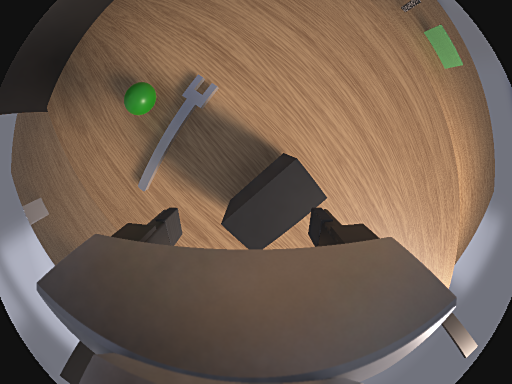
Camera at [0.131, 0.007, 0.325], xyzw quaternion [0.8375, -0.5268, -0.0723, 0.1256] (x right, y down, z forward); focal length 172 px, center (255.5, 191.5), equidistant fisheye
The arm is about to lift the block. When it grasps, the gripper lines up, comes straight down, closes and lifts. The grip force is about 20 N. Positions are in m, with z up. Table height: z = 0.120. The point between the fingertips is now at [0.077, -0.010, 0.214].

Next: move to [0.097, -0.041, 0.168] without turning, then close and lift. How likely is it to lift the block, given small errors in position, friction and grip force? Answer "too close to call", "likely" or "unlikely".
too close to call

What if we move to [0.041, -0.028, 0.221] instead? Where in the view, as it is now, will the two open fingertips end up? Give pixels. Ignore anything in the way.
[186, 267] and [305, 268]

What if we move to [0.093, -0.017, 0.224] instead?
[188, 213] and [332, 212]

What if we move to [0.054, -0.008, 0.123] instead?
[201, 203] and [277, 203]

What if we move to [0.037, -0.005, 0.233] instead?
[155, 267] and [280, 275]

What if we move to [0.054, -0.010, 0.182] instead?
[186, 225] and [287, 226]

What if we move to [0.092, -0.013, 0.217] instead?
[187, 208] and [324, 207]

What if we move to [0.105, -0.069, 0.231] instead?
[267, 235] and [387, 226]

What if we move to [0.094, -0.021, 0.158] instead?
[215, 188] and [310, 187]
